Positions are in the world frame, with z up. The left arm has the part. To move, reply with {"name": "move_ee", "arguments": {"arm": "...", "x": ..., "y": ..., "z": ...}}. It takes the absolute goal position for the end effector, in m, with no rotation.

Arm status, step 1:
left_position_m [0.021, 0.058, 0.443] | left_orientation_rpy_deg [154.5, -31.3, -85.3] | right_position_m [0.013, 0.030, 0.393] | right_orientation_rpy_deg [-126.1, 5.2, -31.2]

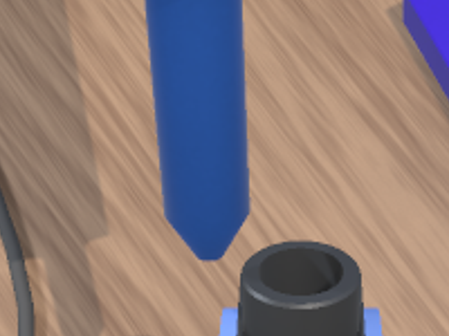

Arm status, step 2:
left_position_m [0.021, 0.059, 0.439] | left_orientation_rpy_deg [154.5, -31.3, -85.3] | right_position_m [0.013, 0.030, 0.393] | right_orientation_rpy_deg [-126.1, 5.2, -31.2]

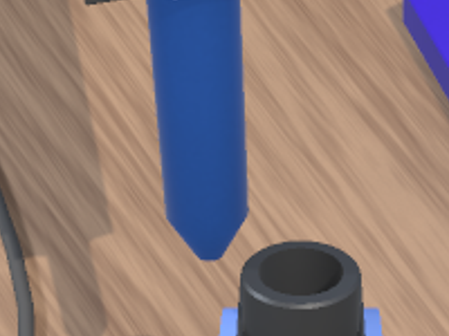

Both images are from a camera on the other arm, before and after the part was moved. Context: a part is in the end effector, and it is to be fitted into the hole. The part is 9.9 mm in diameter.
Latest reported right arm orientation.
[-126.1, 5.2, -31.2]
